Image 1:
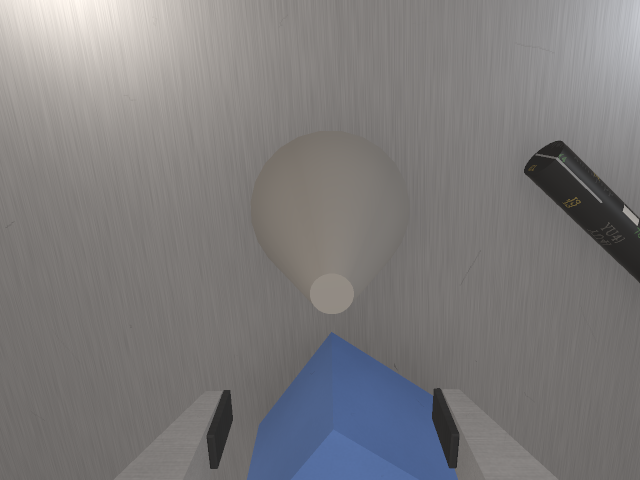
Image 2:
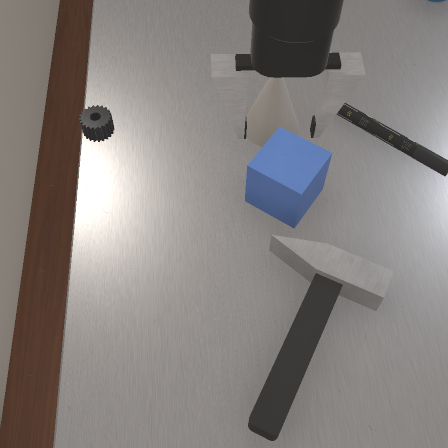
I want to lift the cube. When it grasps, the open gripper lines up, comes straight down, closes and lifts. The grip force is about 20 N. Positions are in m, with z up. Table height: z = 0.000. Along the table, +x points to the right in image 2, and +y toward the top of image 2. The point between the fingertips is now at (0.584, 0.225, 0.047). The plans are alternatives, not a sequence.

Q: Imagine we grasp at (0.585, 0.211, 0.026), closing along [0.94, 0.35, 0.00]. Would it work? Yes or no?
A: No

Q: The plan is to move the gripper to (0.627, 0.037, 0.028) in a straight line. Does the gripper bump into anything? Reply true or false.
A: true
